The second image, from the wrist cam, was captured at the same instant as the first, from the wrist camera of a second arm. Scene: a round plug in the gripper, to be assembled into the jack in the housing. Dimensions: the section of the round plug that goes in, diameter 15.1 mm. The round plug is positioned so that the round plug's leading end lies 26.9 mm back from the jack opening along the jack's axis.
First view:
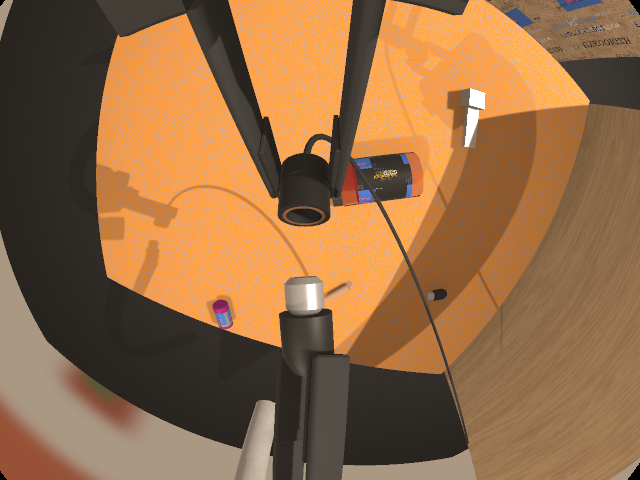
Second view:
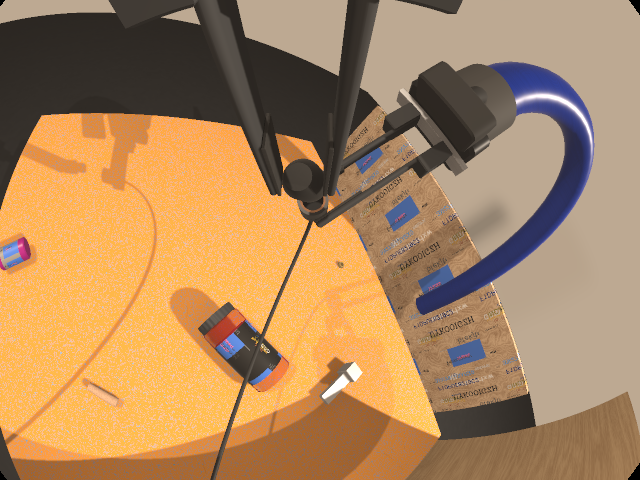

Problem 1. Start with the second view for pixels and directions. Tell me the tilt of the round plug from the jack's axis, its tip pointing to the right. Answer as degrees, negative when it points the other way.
11.1
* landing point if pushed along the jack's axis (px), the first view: (304, 214)
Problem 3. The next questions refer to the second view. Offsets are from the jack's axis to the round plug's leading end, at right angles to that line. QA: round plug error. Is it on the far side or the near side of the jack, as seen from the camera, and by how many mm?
Far side, 1 mm
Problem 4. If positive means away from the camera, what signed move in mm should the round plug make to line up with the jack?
-1 mm
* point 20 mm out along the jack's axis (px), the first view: (303, 261)
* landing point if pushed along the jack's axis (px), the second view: (315, 198)
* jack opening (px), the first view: (303, 216)
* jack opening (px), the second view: (312, 199)
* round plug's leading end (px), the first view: (303, 277)
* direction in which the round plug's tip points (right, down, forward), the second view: [0.19, -0.08, 0.98]
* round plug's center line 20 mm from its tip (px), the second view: (307, 182)
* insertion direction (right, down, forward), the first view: [0.00, -0.94, 0.34]
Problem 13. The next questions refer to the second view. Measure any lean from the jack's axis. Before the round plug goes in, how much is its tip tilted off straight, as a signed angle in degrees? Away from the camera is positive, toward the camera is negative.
+9.6°
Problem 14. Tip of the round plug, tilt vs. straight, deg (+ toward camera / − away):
-9.6°
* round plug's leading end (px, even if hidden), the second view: (314, 187)
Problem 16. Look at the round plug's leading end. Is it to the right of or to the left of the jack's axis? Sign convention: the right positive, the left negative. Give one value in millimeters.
2
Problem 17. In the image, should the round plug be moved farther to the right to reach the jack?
No
